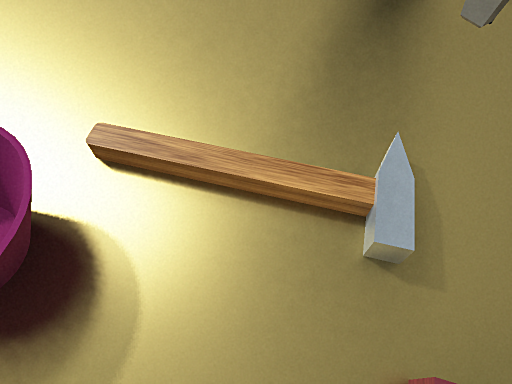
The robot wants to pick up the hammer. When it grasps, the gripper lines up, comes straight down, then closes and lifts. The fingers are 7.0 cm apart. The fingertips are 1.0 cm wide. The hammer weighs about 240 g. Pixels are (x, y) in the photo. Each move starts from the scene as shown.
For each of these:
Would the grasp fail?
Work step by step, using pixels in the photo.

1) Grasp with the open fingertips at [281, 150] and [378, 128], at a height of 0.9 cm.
Way in: clear.
Between the pads: nothing. They close 0.8 cm to the side of it.
Answer: Yes.

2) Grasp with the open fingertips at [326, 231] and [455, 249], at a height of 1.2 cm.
Way in: clear.
The fingers overlap it by 0.9 cm from their tips.
Width at the pads: 2.0 cm
Once gripped, the pads press on it about 5° from head-on.
Weight: about 240 g
Center of mass: [367, 198], 2.9 cm horizontally from the middle of where it's gripped
The pads can hold that.
Answer: No.

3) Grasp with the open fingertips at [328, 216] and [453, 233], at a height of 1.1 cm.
Way in: clear.
The fingers overlap it by 0.9 cm from their tips.
Width at the pads: 2.0 cm
Once gripped, the pads press on it about 5° from head-on.
Weight: about 240 g
Center of mass: [367, 198], 2.0 cm horizontally from the middle of where it's gripped
The pads can hold that.
Answer: No.

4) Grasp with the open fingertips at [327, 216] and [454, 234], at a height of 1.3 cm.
Way in: clear.
The fingers overlap it by 0.7 cm from their tips.
Width at the pads: 2.1 cm
Once gripped, the pads press on it about 5° from head-on.
Weight: about 240 g
Center of mass: [367, 198], 2.1 cm horizontally from the middle of where it's gripped
The pads can hold that.
Answer: No.

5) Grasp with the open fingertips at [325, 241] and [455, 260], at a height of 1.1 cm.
Way in: clear.
The fingers overlap it by 1.0 cm from their tips.
Width at the pads: 2.0 cm
Once gripped, the pads press on it head-on.
Weight: about 240 g
Center of mass: [367, 198], 3.4 cm horizontally from the middle of where it's gripped
The pads can hold that.
Answer: No.
